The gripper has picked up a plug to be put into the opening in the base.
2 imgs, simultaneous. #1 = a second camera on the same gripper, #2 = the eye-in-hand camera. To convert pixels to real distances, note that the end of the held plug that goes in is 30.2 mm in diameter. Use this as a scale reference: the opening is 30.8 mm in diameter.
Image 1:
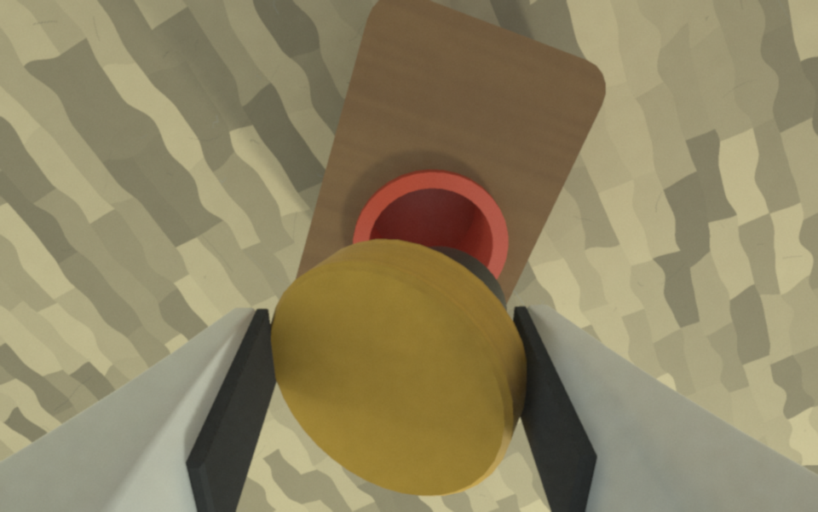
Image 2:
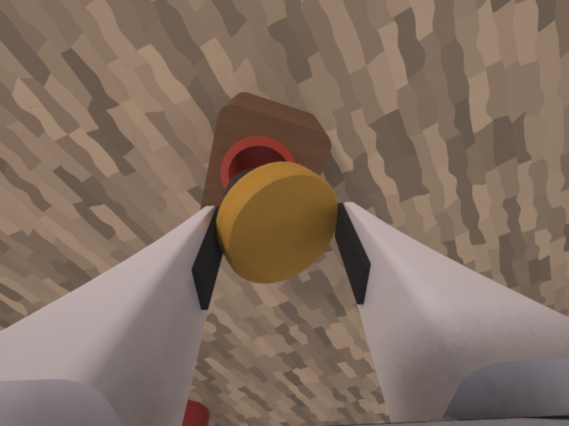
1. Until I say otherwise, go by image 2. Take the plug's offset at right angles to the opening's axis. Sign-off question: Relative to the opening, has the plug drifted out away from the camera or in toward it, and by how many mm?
In toward the camera, 1.0 mm
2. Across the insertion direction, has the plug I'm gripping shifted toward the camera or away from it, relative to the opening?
It has shifted toward the camera.
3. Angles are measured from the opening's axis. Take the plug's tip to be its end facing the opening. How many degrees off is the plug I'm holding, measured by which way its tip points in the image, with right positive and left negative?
-26°
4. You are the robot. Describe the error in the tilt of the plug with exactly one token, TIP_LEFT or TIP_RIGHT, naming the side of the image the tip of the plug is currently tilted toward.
TIP_LEFT
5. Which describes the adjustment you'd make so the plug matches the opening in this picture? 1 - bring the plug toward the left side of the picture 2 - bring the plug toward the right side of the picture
2
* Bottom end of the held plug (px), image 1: (446, 304)
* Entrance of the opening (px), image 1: (430, 248)
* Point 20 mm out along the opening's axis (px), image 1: (437, 286)
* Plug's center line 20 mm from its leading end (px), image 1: (404, 356)
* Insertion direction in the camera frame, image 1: [-0.02, -0.42, 0.91]
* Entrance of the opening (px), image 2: (259, 176)
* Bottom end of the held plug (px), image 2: (253, 196)
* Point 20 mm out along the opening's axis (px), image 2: (257, 193)
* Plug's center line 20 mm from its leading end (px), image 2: (274, 219)
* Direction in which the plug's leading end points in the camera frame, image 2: [-0.48, -0.43, 0.76]
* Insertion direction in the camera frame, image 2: [-0.03, -0.49, 0.87]
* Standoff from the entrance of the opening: 0.0253 m
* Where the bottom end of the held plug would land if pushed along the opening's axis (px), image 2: (256, 173)
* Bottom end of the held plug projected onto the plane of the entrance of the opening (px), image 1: (435, 253)
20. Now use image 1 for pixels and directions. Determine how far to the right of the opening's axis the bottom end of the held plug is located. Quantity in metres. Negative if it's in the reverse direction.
0.0010
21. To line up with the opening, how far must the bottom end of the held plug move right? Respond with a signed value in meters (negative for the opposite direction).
-0.0010
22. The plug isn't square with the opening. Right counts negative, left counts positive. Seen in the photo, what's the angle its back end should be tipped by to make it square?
-26°
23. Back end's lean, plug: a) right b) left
b
